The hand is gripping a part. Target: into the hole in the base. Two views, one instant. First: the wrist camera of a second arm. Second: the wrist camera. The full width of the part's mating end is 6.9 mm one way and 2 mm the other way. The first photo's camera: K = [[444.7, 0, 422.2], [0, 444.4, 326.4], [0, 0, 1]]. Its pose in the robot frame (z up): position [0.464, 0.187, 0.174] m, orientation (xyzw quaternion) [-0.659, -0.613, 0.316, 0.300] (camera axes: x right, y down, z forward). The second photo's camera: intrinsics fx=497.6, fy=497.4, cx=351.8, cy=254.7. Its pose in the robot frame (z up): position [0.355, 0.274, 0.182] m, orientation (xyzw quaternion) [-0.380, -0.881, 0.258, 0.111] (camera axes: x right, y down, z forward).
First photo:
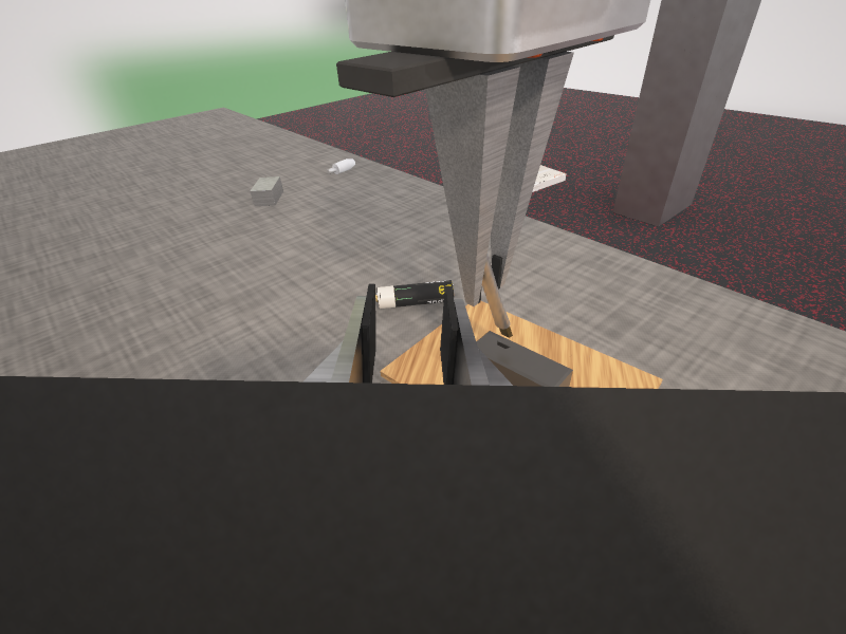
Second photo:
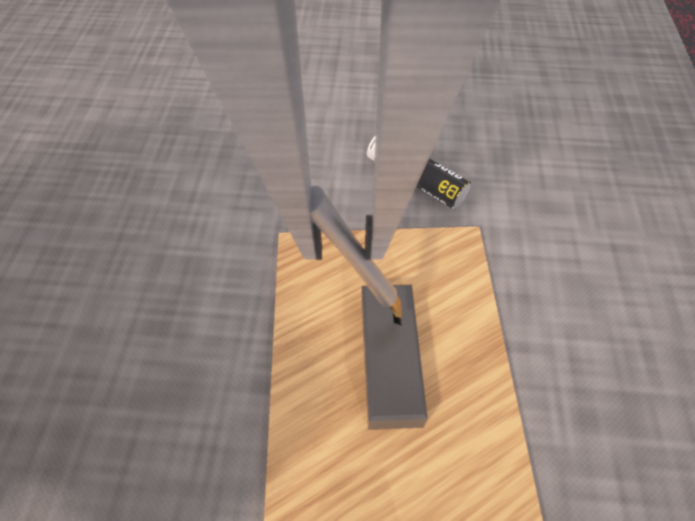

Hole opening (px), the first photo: (502, 345)
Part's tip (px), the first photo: (506, 334)
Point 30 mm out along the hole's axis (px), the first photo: (506, 298)
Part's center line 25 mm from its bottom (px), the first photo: (496, 307)
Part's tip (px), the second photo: (398, 309)
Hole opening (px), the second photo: (396, 315)
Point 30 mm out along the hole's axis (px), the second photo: (404, 273)
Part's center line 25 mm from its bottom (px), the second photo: (372, 276)
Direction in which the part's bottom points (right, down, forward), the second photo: [0.40, 0.50, 0.77]
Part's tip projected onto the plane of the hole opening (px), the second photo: (397, 319)
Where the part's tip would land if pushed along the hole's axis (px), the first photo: (505, 346)

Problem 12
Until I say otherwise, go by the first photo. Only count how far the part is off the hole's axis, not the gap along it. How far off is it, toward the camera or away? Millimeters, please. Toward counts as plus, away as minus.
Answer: +0.9 mm

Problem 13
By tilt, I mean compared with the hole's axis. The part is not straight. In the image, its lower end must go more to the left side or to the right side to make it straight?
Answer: left

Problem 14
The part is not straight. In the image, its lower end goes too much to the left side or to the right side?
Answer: right

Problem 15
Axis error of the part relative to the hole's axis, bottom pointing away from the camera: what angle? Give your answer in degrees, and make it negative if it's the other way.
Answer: 20

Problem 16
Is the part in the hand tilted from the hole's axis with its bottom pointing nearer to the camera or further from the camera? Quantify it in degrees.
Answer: 20° further

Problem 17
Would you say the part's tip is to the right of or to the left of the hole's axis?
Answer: Right

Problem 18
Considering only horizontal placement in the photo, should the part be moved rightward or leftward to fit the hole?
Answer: It should be moved leftward.
